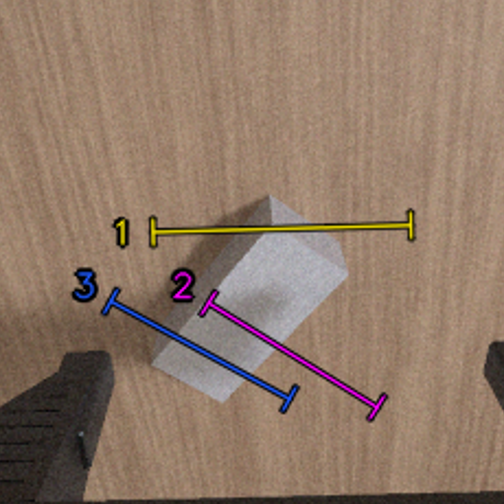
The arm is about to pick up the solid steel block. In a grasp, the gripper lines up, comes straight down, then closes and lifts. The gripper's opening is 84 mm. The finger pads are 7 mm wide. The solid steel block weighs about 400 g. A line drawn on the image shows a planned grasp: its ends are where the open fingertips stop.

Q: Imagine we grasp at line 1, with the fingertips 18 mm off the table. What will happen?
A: It slips out as the fingers close.
